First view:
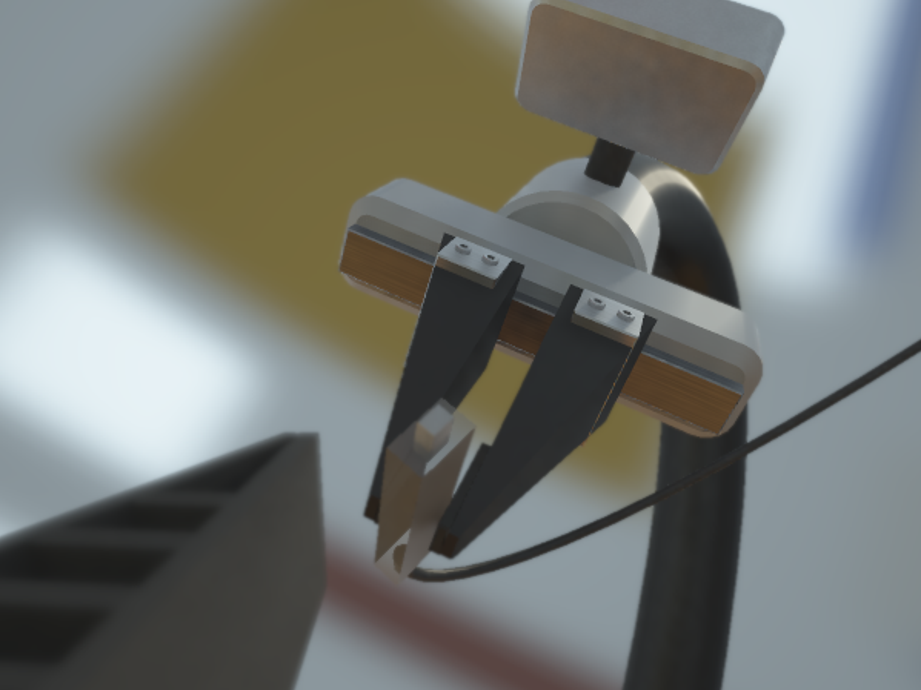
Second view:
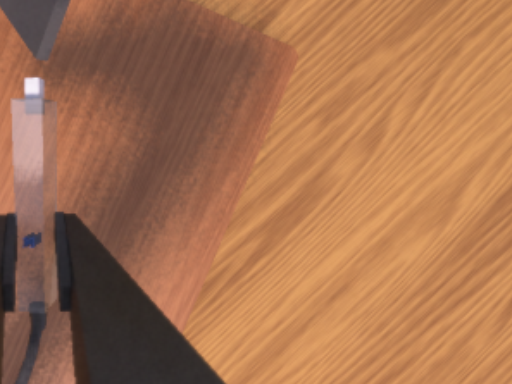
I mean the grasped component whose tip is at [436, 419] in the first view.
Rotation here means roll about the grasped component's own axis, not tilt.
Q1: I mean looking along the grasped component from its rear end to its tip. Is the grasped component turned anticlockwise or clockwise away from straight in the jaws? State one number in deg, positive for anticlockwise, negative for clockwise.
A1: 17
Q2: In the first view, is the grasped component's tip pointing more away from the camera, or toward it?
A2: Toward
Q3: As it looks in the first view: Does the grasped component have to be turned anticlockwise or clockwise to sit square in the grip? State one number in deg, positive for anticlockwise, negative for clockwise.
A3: 17
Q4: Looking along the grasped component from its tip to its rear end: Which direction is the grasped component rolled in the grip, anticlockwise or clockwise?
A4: Clockwise
